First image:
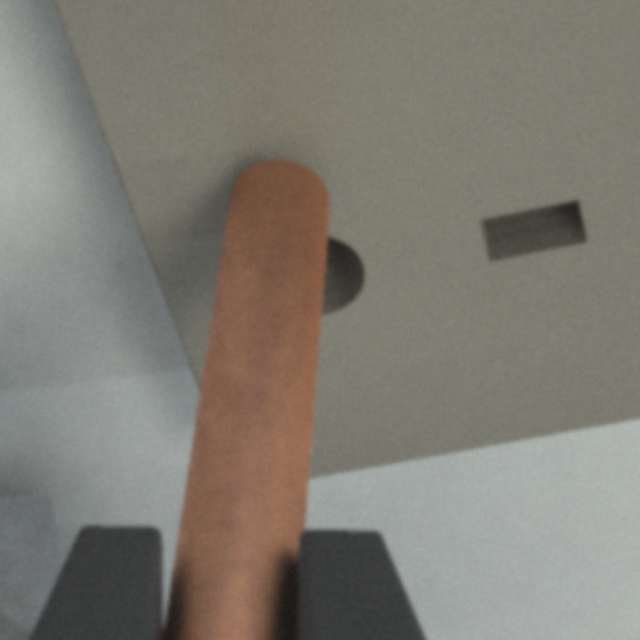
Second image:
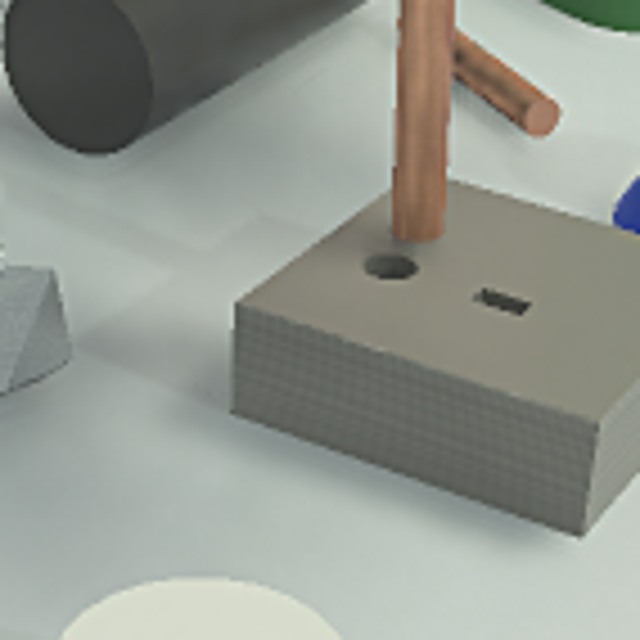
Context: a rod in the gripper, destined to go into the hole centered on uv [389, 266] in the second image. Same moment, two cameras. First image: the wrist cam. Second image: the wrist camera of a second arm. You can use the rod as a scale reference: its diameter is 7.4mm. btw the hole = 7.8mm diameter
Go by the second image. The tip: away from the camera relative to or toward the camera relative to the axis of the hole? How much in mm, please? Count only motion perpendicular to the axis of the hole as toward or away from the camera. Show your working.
The second image: tip at (417, 231), hole at (389, 266)
The first image: tip at (280, 201), hole at (314, 275)
Let g be the gap along the axis, d the offset away from the second image's camera, and s the offset to the right in the second image
s ≈ 3.4 mm
In the second image it looks 5.2 mm out along the axis: 0.89 g + 0.46 d = 5.2
In the first image it looks -5.5 mm out along the axis: 0.6 g - 0.61 d - 0.52 s = -5.5
Solving: g = 1.8 mm, d = 7.9 mm
Answer: Away, 7.9 mm
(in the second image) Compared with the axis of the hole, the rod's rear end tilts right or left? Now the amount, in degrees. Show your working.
Tip at (417, 231)
30 mm back along its center line: (427, 20)
If it were straight, that would be at (435, 23)
The difference has a component of 8.6 px left
At about 7.61 px/mm, that's 8.6 / 7.61 = 1.1 mm
Its rear end leans asin(1.1 / 30) = 2° that way, so its tip points right
Answer: Left, 2°
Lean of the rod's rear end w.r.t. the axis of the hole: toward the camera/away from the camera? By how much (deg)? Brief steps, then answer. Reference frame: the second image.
Tip at (417, 231)
30 mm back along its center line: (427, 20)
If it were straight, that would be at (435, 23)
The difference has a component of 2.8 px away from the camera
At about 2.76 px/mm, that's 2.8 / 2.76 = 1.0 mm
Its rear end leans asin(1.0 / 30) = 2° that way, so its tip points toward the camera
Answer: Away, 2°
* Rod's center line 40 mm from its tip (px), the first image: (234, 600)
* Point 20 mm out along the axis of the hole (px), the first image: (315, 450)
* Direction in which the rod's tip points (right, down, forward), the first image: [0.10, -0.54, 0.83]
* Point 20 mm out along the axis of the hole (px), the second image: (400, 130)
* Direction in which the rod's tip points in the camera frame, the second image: [-0.03, 0.83, 0.56]
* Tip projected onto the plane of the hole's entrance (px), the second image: (416, 242)
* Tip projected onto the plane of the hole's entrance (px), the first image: (280, 187)
